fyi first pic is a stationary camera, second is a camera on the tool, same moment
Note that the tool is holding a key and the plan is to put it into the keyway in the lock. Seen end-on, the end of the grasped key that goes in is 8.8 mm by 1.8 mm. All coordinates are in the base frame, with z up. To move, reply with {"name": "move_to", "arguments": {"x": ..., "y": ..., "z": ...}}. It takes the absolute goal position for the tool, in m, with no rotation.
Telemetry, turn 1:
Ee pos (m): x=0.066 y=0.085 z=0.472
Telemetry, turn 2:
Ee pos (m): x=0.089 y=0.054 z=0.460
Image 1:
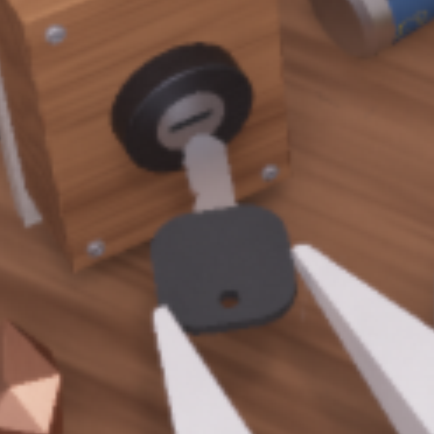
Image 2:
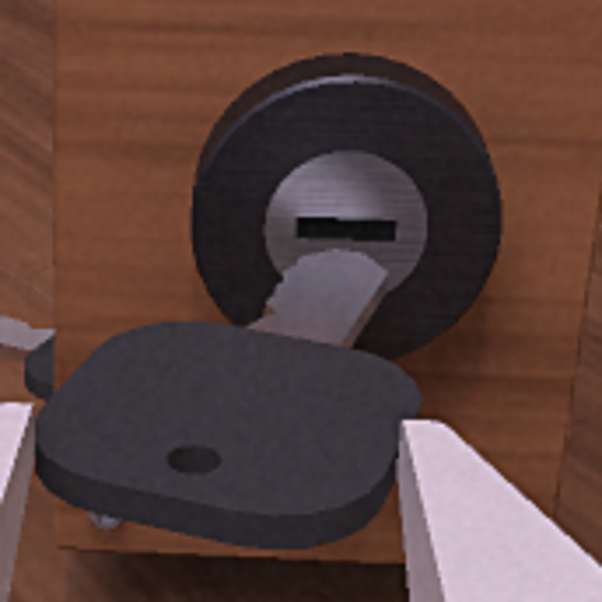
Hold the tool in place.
{"name": "move_to", "arguments": {"x": 0.089, "y": 0.054, "z": 0.460}}
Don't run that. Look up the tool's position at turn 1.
x=0.066 y=0.085 z=0.472
